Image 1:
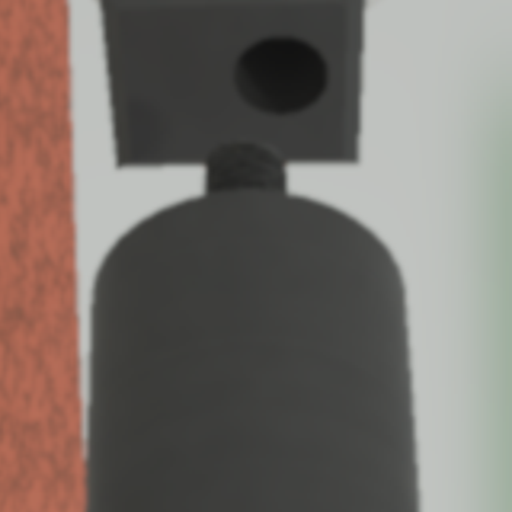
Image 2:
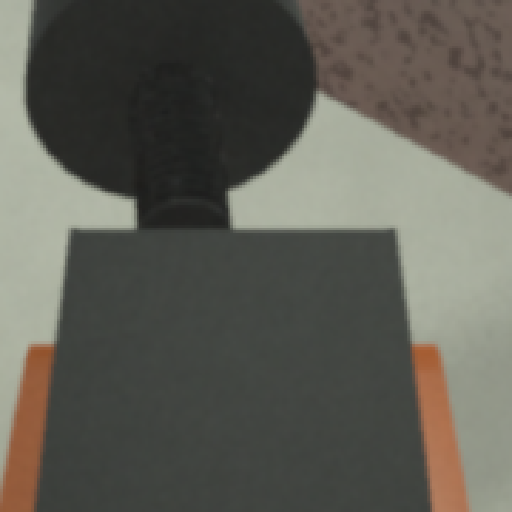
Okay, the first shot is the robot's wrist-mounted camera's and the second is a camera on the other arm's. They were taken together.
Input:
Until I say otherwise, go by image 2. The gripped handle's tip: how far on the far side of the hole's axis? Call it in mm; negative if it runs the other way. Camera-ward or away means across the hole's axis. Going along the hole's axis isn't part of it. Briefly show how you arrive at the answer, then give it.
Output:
Image 2: tip at [185, 237], hole at [246, 291]
Image 1: tip at [245, 168], hole at [281, 76]
Let g be the gap along the axis, d the offset away from image 2's camera, and s the offset to the right in image 2
s ≈ -6.0 mm
In image 2 it looks 5.4 mm out along the axis: 0.73 g - 0.68 d - 0.02 s = 5.4
In image 1 it looks -4.9 mm across the axis (right is positive): -1.0 d + 0.03 s = -4.9
Solving: g = 11.6 mm, d = 4.7 mm
Final answer: 4.7
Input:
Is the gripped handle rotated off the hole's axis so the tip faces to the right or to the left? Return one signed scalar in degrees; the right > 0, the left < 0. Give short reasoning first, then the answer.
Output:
Tip at [185, 237]
30 mm back along its center line: [168, 59]
If it were straight, that would be at [192, 59]
The difference has a component of 23.9 px to the left
At about 8.46 px/mm, that's 23.9 / 8.46 = 2.8 mm
Its tail end leans asin(2.8 / 30) = 5° that way, so its tip points to the right
Final answer: 5
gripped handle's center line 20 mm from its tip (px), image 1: [248, 284]
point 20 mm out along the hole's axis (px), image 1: [286, 165]
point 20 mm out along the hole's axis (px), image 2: [245, 148]
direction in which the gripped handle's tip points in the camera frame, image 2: [0.09, 0.64, -0.76]
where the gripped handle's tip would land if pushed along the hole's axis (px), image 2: [181, 324]
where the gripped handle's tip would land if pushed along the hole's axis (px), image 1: [244, 117]
